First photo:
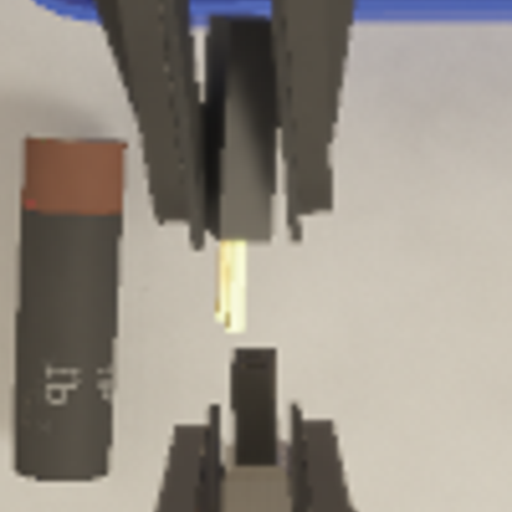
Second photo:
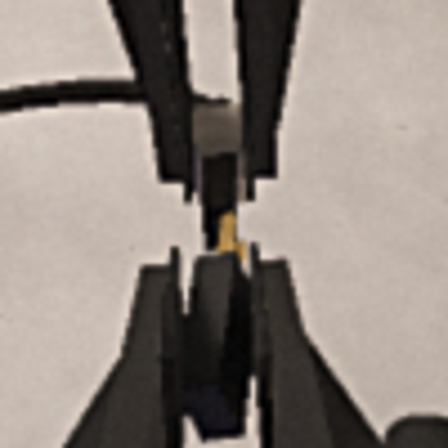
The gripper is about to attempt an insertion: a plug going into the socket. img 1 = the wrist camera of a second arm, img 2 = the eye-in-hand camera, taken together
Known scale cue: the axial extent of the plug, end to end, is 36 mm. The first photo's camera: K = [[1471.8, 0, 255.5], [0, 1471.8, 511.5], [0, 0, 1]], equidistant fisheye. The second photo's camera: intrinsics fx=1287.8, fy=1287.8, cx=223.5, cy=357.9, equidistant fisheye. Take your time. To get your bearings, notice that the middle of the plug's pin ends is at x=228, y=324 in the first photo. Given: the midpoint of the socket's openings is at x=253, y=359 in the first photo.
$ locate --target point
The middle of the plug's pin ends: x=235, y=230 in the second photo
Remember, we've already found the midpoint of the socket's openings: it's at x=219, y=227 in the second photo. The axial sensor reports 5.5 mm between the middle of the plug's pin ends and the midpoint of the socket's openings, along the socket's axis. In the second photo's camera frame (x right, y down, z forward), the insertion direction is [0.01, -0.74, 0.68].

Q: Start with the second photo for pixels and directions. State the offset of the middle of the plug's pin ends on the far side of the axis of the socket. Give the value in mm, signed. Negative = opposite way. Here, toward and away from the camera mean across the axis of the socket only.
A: -4

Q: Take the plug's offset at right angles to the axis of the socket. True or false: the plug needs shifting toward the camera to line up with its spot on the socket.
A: False

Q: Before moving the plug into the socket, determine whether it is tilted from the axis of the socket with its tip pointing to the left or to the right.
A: Right

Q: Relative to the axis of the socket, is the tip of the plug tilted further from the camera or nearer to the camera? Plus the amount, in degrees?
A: 0°

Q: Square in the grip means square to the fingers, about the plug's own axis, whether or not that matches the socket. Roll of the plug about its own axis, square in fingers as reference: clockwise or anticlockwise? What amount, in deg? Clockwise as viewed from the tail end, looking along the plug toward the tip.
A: Hard to tell from this view: probably between 5° anticlockwise and 37° anticlockwise. I'd look again from closer, or from another side.

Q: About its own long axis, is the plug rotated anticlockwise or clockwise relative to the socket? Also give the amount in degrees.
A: Can't tell exactly from this view: probably between 0° and 33° anticlockwise. A closer look or another angle would help.
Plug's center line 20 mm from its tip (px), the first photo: x=237, y=153
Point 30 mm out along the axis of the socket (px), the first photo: x=244, y=109
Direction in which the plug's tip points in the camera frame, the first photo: [-0.06, 0.93, 0.37]
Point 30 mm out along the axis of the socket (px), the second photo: x=216, y=374
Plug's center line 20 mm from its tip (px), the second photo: x=221, y=327
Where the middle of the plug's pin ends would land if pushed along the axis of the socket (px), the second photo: x=235, y=206
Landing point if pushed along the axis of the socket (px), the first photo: x=230, y=369

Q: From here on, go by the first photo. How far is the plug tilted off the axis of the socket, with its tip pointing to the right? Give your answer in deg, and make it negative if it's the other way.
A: -5

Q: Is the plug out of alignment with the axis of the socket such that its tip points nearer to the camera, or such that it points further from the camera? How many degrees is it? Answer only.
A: 1° further
